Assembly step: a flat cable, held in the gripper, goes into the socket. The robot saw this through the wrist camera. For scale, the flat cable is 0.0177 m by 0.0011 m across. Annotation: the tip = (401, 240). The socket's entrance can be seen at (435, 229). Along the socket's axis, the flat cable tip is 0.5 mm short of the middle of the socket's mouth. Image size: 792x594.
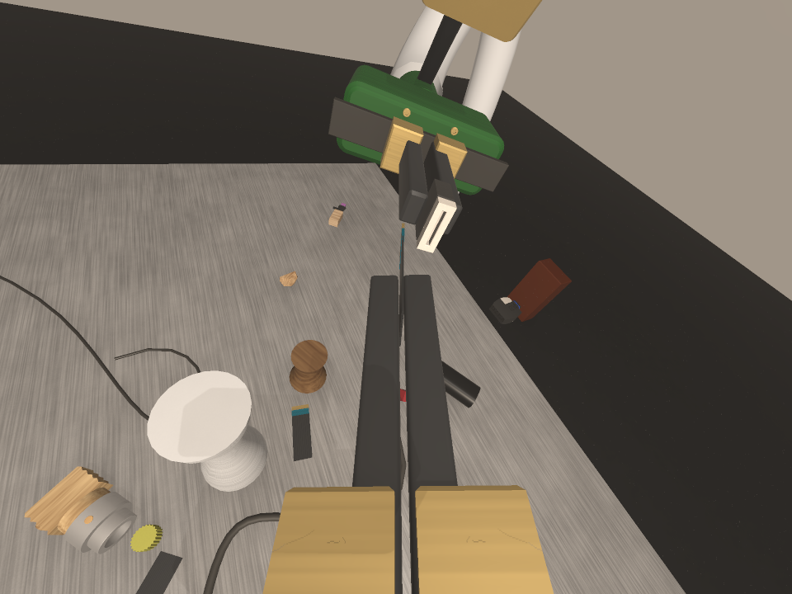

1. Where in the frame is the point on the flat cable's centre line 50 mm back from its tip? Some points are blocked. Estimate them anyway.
(401, 322)
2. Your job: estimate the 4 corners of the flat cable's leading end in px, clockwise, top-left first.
(401, 223), (404, 223), (402, 256), (399, 256)
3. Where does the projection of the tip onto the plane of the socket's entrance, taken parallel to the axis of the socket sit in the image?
(401, 239)
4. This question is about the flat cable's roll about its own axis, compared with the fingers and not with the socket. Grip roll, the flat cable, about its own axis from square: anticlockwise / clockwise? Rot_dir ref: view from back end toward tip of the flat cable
clockwise
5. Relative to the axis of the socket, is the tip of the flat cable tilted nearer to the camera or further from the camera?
further
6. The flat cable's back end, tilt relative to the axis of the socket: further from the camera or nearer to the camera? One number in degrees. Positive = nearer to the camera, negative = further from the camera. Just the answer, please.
3
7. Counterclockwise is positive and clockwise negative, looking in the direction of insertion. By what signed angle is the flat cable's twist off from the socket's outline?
+16°
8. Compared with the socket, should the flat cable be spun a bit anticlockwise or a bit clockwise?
clockwise
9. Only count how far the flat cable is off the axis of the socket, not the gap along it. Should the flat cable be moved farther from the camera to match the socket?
No
